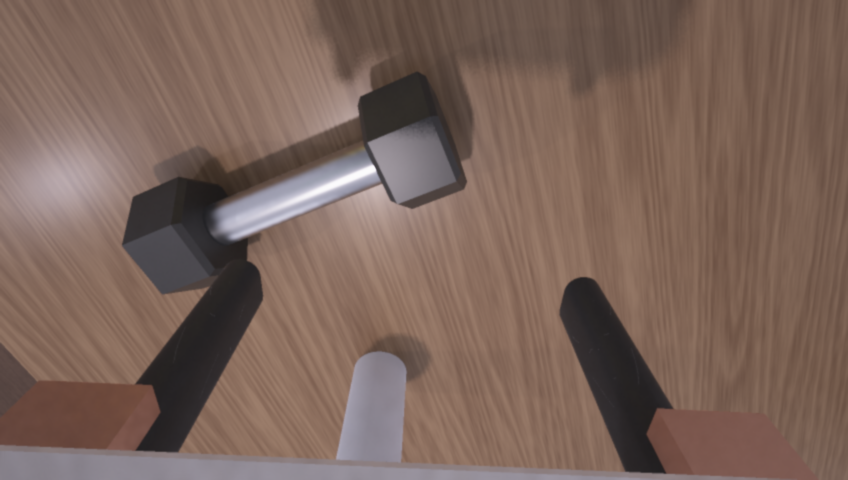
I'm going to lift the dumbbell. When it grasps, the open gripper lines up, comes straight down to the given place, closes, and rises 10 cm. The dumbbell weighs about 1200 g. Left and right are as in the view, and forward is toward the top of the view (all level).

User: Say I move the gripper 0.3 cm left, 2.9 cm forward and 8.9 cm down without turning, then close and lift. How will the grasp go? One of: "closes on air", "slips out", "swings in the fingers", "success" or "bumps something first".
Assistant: slips out

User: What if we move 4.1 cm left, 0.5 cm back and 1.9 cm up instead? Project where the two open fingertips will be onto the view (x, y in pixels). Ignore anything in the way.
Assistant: [97, 333] and [430, 349]

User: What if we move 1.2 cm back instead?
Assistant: [269, 313] and [555, 327]
